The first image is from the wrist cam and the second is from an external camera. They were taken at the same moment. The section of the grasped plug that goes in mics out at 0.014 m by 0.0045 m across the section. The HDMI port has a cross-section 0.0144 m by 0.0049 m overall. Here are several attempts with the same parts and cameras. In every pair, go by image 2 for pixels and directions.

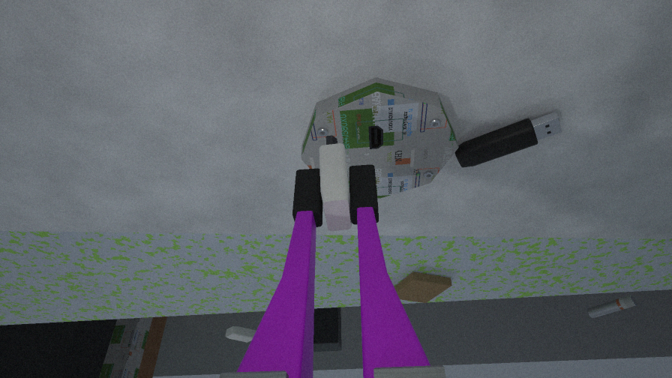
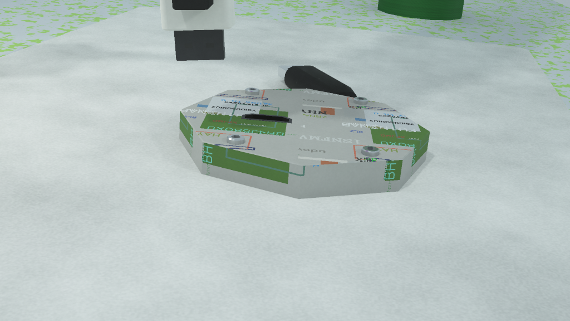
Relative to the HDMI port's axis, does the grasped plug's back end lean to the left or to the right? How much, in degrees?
6.0 deg left

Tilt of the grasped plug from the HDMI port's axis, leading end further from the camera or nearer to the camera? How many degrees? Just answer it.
3.7 deg nearer

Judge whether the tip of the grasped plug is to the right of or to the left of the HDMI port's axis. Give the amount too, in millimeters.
21 mm left

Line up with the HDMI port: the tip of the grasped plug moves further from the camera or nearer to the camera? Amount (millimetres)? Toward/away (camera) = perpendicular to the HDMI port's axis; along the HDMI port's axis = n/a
18 mm further
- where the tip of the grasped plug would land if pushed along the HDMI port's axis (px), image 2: [198, 131]
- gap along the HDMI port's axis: 22 mm

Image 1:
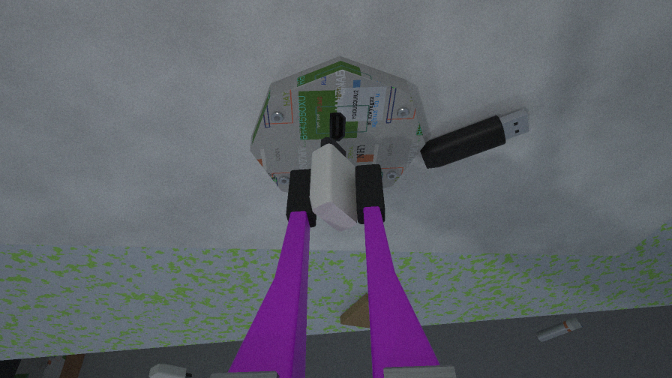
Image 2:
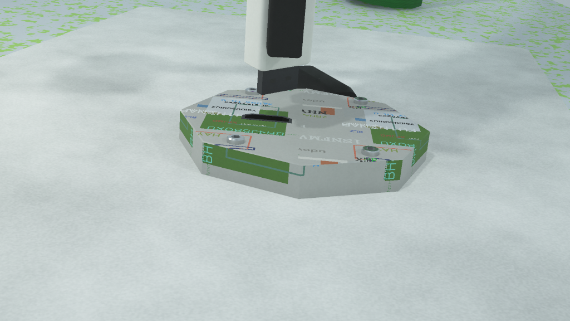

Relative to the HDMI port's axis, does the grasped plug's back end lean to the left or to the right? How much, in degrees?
0.4 deg left

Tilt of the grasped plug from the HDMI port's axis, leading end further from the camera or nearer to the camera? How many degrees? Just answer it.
4.8 deg further

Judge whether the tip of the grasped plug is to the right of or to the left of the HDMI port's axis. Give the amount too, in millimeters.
2 mm right

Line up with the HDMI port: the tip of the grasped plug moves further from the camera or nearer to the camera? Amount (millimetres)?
2 mm further
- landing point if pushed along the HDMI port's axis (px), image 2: [273, 120]
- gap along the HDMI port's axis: 10 mm

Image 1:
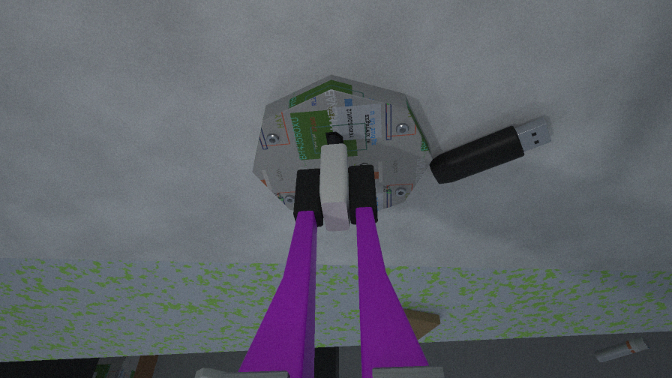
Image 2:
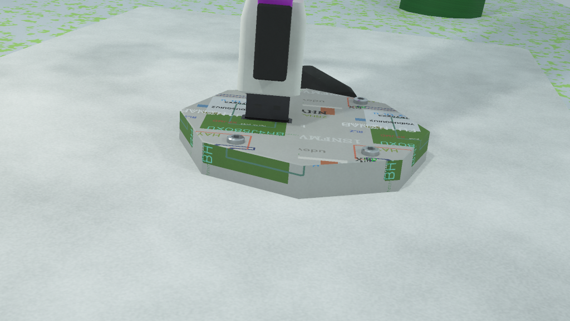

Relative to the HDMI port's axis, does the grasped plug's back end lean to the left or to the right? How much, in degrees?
0.0 deg

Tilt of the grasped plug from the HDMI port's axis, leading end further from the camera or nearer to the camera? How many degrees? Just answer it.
0.0 deg

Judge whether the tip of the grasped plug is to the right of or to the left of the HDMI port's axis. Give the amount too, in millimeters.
0 mm

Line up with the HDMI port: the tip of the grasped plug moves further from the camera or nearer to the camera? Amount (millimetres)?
0 mm
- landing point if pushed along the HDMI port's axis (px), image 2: [267, 117]
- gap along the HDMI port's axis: 0 mm

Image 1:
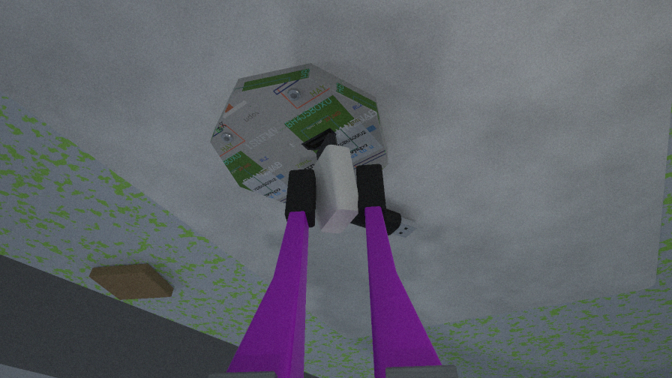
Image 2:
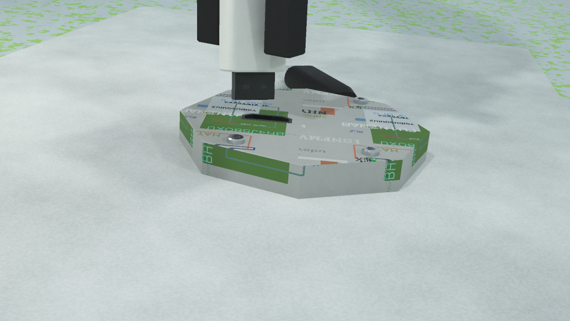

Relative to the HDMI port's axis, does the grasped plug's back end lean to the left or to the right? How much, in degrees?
2.7 deg left

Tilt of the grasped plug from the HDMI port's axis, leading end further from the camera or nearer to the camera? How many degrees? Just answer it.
11.2 deg nearer

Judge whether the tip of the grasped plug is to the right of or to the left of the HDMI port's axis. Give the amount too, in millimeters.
5 mm left

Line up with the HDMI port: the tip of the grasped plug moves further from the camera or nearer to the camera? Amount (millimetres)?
1 mm further
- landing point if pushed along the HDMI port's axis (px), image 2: [250, 117]
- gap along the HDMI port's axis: 6 mm

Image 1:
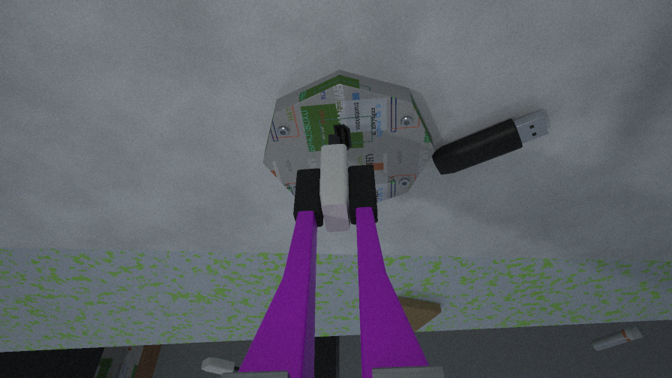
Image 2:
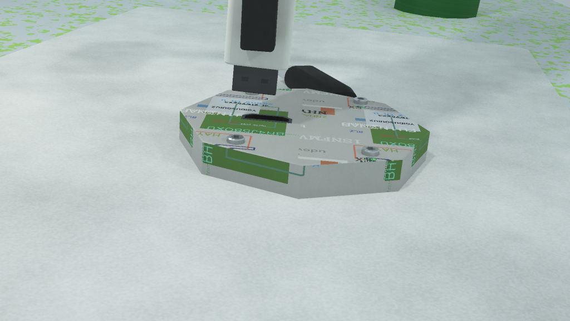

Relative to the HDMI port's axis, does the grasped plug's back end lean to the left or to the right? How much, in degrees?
1.6 deg right

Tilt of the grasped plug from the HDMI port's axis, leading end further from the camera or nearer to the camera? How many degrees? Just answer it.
0.1 deg further

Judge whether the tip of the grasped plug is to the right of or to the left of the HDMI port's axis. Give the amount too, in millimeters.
5 mm left

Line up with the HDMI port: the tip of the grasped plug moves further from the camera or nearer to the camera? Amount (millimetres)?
3 mm further
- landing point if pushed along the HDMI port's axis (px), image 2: [252, 119]
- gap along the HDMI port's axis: 9 mm

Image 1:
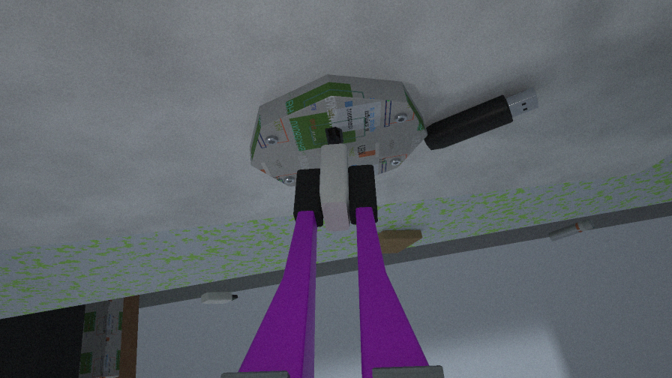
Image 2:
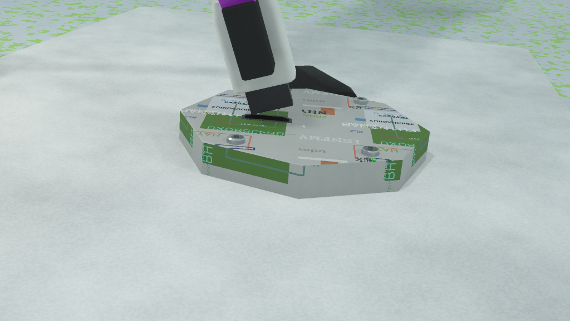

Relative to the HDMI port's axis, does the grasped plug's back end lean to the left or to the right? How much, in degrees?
18.5 deg left

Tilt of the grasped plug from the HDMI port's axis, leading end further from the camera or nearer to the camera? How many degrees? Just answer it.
6.4 deg further

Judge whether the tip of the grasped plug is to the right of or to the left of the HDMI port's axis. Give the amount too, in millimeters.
2 mm right

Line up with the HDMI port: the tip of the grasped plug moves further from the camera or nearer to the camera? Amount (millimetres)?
0 mm
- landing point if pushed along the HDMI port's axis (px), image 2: [271, 118]
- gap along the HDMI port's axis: 4 mm
